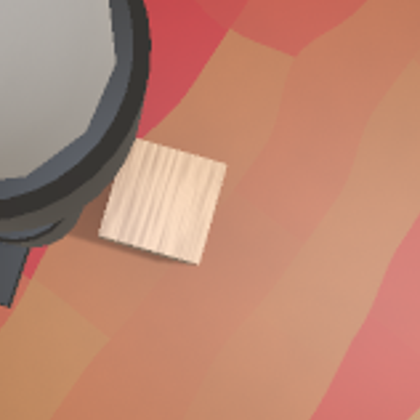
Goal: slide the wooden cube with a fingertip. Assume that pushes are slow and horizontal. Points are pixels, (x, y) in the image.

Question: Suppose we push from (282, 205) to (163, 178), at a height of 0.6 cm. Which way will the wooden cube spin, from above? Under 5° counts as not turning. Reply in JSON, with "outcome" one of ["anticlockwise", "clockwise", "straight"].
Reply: {"outcome": "anticlockwise"}
